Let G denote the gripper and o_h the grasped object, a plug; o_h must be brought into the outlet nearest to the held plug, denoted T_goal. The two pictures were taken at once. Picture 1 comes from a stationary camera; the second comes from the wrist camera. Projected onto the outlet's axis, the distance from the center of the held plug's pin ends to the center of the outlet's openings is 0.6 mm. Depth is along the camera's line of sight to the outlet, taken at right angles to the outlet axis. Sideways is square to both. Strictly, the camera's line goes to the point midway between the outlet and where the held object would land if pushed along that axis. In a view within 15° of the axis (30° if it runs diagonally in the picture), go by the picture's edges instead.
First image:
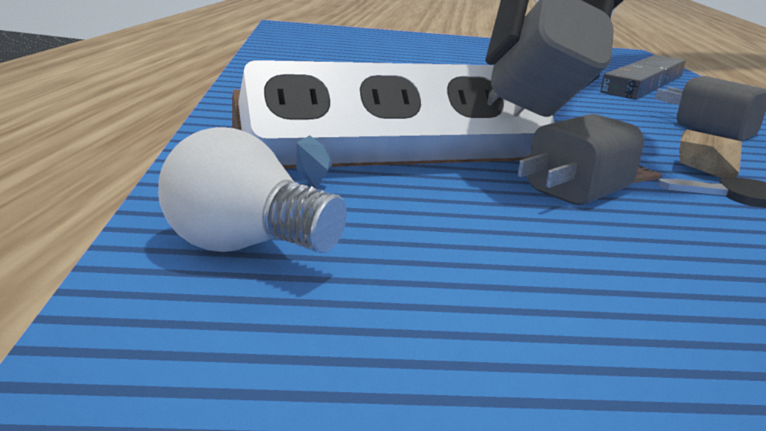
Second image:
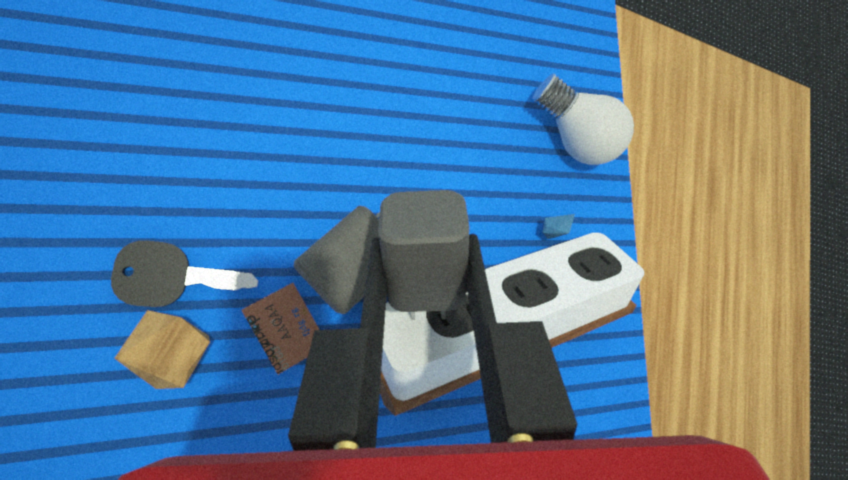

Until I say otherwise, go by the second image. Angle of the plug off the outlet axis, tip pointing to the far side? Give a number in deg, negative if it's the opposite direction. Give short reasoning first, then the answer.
If it were straight, the plug would be seen about 38° from end-on
It's seen about 38° from end-on
Its rear end leans 38 - 38 = 0°
Answer: 0

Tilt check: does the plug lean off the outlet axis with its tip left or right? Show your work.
Tip at (428, 314)
50 mm back along its center line: (423, 225)
If it were straight, that would be at (434, 225)
The difference has a component of 10.3 px left
At about 2.85 px/mm, that's 10.3 / 2.85 = 3.6 mm
Its rear end leans asin(3.6 / 50) = 4° that way, so its tip points right
Answer: Right

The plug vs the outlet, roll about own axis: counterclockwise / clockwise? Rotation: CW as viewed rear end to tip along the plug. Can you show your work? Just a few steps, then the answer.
Across its tip, its midline runs from (411, 314) to (445, 313)
Matched to the outlet, that would run from (413, 320) to (443, 308)
So it's rolled about 24° clockwise
Answer: Clockwise
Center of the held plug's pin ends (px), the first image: (502, 105)
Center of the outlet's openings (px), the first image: (475, 96)
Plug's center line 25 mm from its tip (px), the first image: (533, 73)
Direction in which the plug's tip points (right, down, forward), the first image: [-0.36, 0.37, 0.86]
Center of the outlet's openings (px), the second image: (456, 314)
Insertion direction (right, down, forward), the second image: [-0.03, 0.74, 0.68]
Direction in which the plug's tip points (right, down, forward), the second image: [0.04, 0.73, 0.68]
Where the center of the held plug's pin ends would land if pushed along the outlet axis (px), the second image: (428, 315)
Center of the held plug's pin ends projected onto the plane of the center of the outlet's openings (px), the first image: (501, 106)
